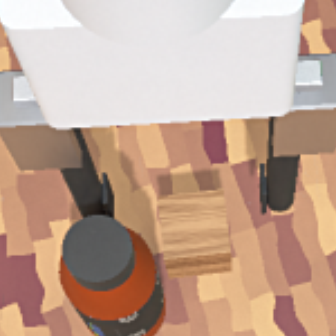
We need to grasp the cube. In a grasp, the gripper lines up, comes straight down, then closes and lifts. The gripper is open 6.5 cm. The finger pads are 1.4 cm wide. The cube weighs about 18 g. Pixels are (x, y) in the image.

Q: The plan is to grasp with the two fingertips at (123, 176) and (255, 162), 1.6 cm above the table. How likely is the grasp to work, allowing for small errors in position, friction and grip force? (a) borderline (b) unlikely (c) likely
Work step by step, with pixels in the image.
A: Way in: clear.
Between the pads: nothing. They close 1.1 cm to the side of it.
Answer: b
